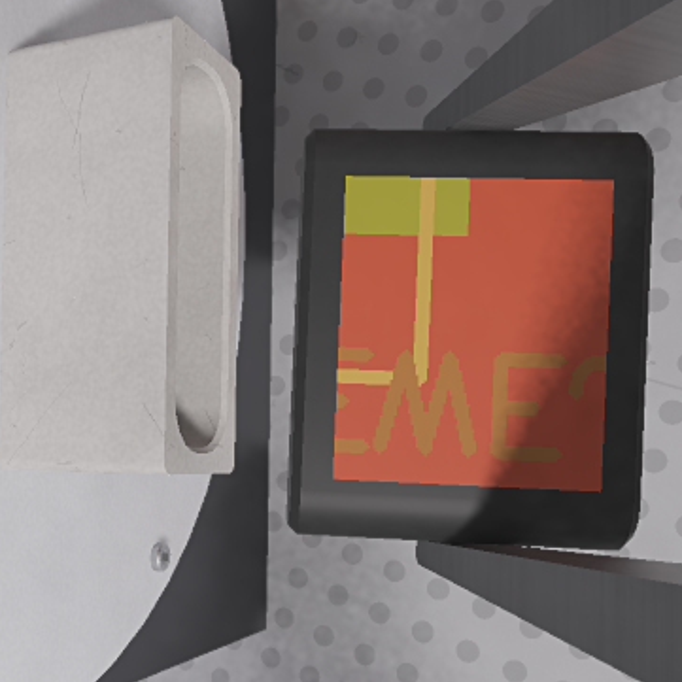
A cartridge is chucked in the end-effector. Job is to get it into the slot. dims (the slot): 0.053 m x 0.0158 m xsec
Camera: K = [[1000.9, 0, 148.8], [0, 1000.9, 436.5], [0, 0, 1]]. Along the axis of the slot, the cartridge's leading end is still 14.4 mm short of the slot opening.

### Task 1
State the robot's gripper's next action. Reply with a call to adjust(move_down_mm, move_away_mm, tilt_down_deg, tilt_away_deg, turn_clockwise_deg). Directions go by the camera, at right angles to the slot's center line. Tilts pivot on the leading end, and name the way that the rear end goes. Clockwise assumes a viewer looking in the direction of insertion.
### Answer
adjust(-10.7, 4.8, -5, -21, 0)
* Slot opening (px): (205, 258)
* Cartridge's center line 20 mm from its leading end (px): (452, 338)
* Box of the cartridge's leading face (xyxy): [286, 139, 305, 524]
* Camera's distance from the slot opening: 14.2 cm
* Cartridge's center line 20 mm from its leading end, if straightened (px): (453, 326)
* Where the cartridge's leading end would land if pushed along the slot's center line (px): (195, 337)
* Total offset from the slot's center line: 12 mm
